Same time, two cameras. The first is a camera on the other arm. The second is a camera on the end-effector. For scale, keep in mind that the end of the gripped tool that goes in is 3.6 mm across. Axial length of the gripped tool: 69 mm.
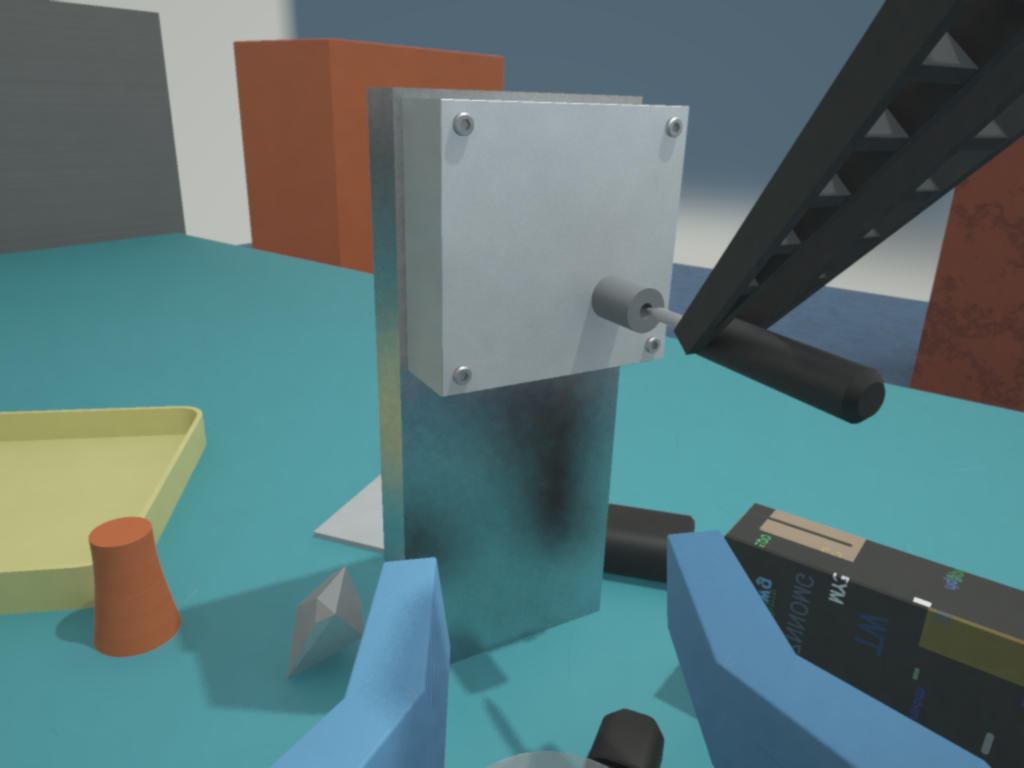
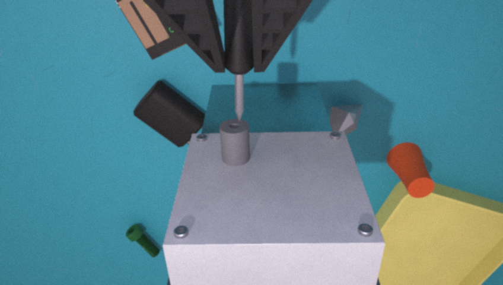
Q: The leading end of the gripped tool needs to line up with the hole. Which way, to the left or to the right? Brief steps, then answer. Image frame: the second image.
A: Tip at [239, 121], hole at [234, 125]
Gap along the axis ≈ 3.1 mm
Pushed straight in, it lands at [239, 127]
Its miss has a component of 5.3 px to the right
Scale that way ≈ 2.36 px/mm
Offset = 5.3 / 2.36 = 2.2 mm
So: Left
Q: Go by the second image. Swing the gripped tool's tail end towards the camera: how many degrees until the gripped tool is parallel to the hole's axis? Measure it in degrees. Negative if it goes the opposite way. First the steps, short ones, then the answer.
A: If it were straight, the gripped tool would be seen about 61° from end-on
It's seen about 61° from end-on
Its tail end leans 61 - 61 = 0°
So: 0
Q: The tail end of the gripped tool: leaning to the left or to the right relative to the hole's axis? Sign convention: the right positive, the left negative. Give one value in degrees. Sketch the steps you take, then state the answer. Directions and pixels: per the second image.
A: Tip at [239, 121]
30 mm back along its center line: [239, 51]
If it were straight, that would be at [236, 52]
The difference has a component of 3.3 px to the right
At about 2.64 px/mm, that's 3.3 / 2.64 = 1.2 mm
Its tail end leans asin(1.2 / 30) = 2° that way, so its tip points to the left
So: +2
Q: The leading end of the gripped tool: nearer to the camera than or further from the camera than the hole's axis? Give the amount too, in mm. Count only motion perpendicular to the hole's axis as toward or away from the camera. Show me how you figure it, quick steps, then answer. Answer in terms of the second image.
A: The second image: tip at [239, 121], hole at [234, 125]
The first image: tip at [647, 309], hole at [646, 310]
Let g be the gap along the axis, d the offset away from the second image's camera, and s the offset to the right in the second image
s ≈ 2.2 mm
In the second image it looks 1.9 mm out along the axis: 0.87 g + 0.5 d = 1.9
In the first image it looks -0.5 mm across the axis (down is positive): 0.9 d + 0.43 s = -0.5
Solving: g = 3.1 mm, d = -1.6 mm
So: 1.6 mm nearer
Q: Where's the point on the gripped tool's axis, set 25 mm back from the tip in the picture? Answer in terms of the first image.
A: [711, 335]
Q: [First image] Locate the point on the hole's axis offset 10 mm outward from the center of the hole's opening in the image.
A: [670, 320]
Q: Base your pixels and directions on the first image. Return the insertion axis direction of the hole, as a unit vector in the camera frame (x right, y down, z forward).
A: [-0.49, -0.32, 0.81]
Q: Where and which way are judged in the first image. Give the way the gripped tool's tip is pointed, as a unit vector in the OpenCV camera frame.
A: [-0.46, -0.33, 0.83]
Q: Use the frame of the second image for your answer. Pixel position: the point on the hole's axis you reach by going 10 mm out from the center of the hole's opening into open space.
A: [233, 104]
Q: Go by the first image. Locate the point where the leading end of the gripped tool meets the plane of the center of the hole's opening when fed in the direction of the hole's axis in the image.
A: [639, 306]
